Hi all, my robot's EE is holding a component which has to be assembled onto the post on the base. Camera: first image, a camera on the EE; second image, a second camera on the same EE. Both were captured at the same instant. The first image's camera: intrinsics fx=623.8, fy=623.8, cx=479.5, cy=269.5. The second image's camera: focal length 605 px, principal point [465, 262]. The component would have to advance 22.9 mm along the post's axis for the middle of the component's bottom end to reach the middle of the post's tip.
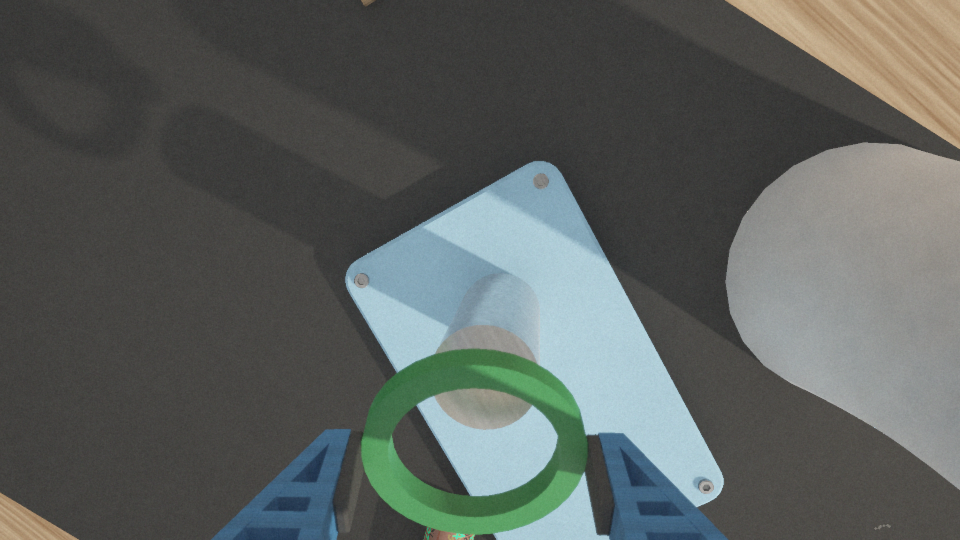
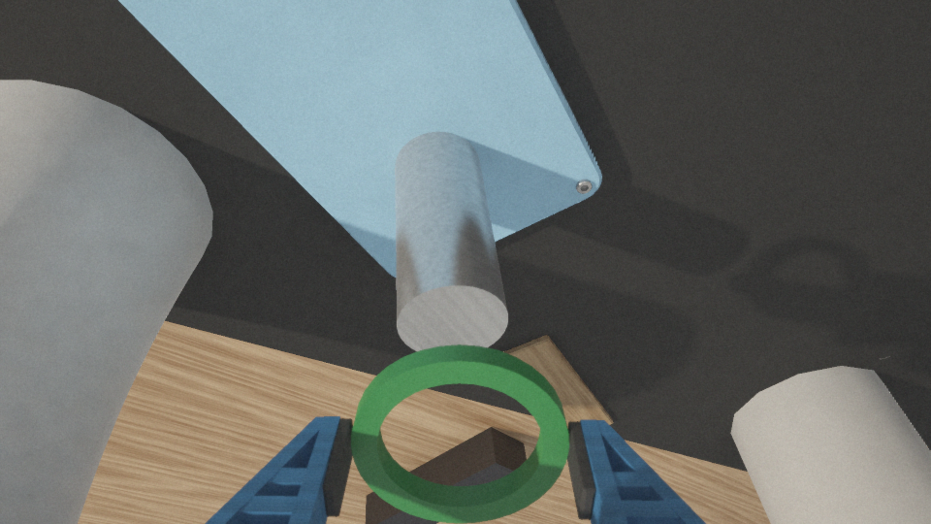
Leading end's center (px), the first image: [474, 436]
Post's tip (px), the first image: [484, 378]
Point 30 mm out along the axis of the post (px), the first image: [466, 452]
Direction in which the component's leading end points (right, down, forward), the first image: [0.00, -0.47, 0.88]
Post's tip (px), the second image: [453, 323]
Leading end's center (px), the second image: [460, 429]
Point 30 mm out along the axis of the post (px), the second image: [467, 473]
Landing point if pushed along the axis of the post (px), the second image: [450, 320]
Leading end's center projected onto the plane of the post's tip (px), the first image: [487, 383]
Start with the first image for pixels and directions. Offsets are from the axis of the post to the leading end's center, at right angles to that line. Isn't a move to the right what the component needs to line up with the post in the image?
No
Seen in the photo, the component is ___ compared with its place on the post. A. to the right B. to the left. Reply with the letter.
A
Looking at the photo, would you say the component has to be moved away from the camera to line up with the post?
No
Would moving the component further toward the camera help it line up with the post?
Yes
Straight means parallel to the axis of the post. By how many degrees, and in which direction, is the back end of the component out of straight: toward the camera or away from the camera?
15°, away from the camera
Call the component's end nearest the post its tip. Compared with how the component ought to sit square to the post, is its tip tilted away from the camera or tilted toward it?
Toward it
